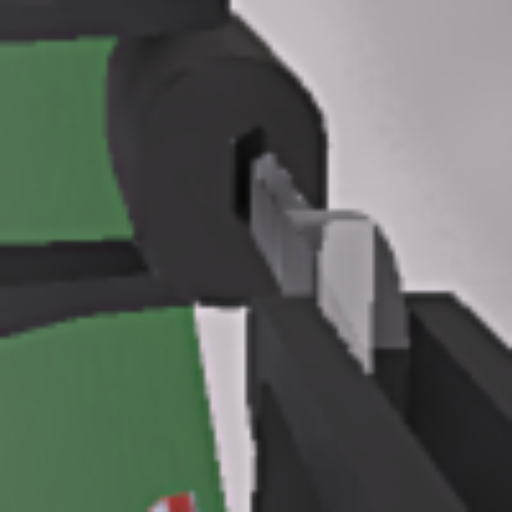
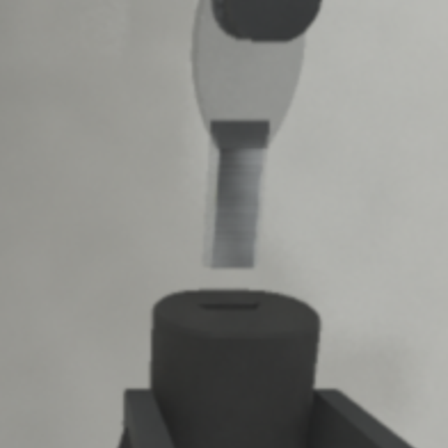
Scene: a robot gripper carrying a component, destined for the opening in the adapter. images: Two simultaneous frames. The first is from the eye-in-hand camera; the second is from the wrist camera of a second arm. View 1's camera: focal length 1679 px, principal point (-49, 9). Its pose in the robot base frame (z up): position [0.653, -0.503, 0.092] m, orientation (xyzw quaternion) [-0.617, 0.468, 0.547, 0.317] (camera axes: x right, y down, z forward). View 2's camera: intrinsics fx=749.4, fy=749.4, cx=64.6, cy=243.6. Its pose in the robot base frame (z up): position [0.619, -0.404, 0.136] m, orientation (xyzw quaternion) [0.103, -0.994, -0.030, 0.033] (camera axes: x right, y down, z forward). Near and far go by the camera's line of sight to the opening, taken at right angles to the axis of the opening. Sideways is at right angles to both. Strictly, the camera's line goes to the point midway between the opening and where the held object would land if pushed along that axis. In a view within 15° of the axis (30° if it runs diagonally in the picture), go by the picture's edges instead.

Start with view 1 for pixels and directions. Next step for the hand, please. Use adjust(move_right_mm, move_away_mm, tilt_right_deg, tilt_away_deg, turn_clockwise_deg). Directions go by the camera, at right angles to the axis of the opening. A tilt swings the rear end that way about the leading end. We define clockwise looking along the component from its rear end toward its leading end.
adjust(0.0, 0.0, 0, 0, 0)
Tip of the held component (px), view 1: (260, 197)
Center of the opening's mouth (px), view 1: (248, 178)
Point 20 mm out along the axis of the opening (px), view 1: (299, 261)
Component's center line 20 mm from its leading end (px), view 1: (315, 286)
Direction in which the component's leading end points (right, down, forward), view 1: [0.01, -0.17, 0.99]
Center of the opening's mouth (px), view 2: (228, 305)
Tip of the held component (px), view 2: (231, 267)
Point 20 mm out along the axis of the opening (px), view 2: (239, 146)
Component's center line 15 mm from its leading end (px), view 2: (239, 145)
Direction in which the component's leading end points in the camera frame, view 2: [0.00, 0.96, 0.29]
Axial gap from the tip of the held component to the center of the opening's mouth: 5.1 mm
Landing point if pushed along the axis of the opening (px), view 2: (228, 305)
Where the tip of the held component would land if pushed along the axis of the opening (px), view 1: (248, 178)
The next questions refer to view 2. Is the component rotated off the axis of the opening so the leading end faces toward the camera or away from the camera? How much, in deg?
0 degrees
